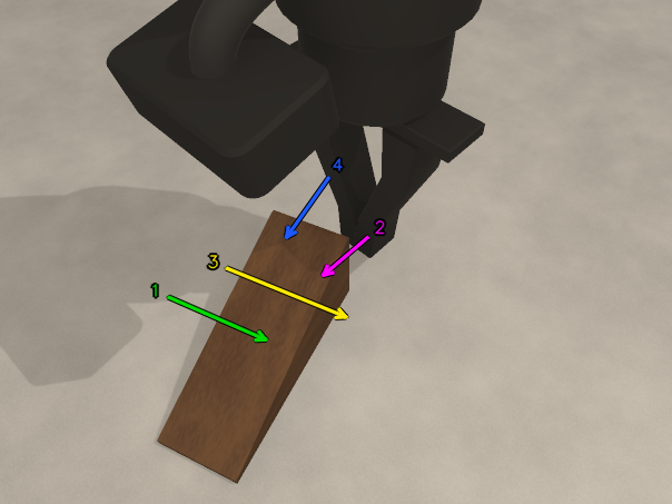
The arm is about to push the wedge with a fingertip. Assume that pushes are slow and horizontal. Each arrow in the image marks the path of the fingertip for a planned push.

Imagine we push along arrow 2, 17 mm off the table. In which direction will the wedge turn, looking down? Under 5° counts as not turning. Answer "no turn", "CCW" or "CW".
no turn
